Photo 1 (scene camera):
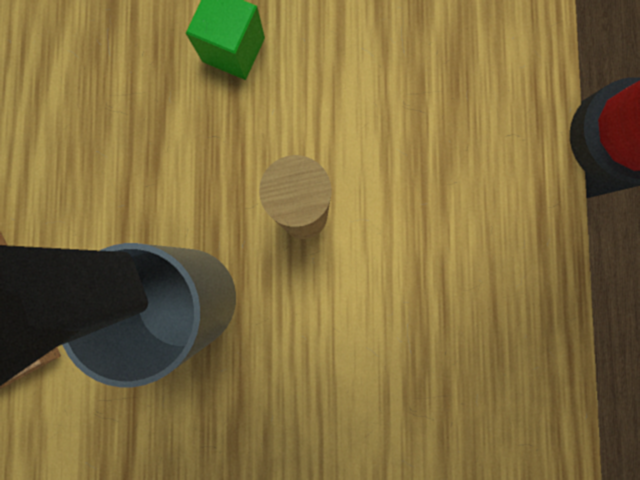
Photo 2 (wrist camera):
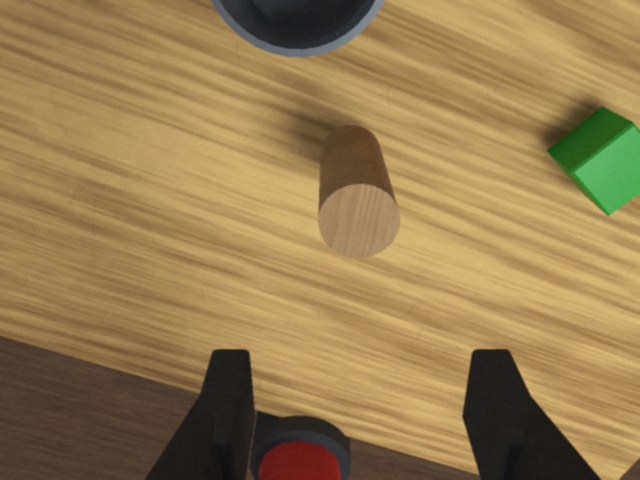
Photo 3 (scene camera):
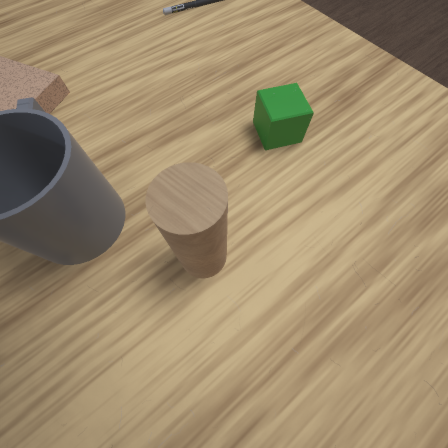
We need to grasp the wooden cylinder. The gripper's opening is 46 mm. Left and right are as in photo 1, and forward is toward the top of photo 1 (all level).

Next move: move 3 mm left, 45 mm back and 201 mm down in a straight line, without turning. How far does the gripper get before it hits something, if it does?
All the way
